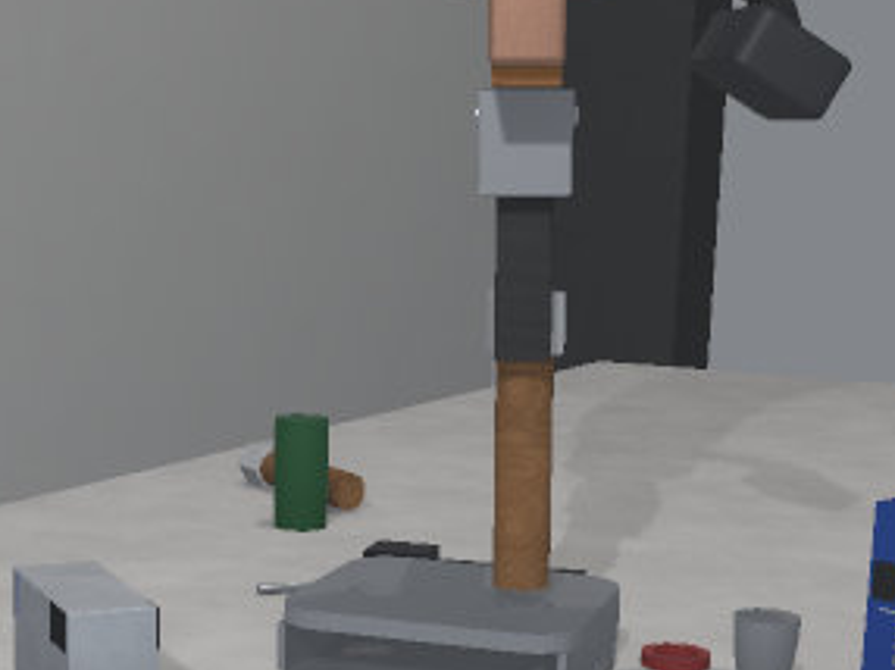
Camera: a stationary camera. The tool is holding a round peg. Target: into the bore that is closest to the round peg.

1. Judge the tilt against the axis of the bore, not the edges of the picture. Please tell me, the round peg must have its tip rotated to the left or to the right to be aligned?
To the left.
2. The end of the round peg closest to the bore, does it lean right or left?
It leans right.
